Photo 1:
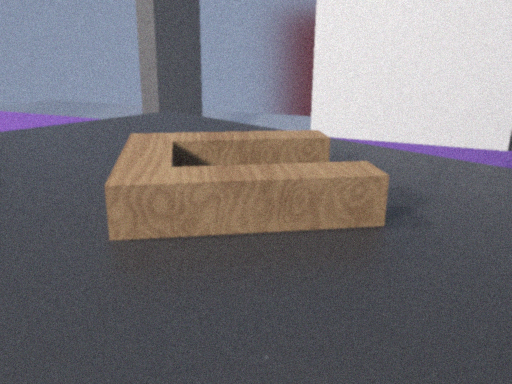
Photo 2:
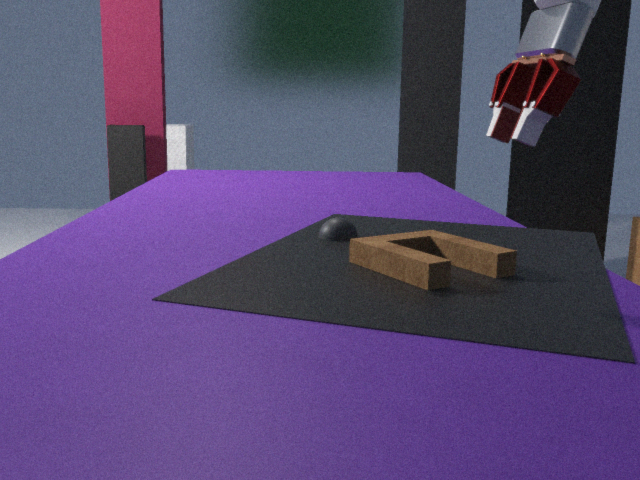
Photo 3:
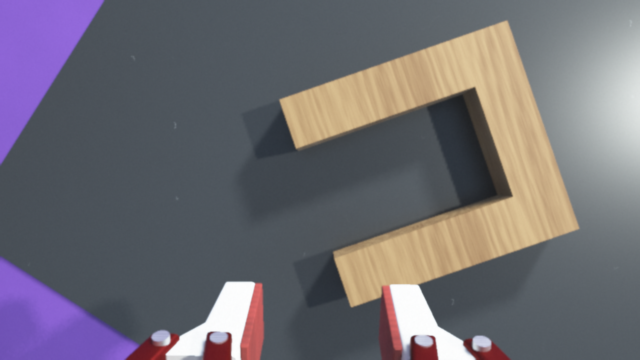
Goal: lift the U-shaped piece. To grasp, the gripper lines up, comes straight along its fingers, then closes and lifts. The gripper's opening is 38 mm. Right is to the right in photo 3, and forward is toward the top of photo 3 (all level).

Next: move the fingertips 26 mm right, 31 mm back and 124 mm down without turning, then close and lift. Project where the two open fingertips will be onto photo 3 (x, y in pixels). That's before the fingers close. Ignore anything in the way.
(334, 309) and (402, 310)

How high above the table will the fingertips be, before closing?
14 mm

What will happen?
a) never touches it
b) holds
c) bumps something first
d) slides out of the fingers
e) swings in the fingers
d
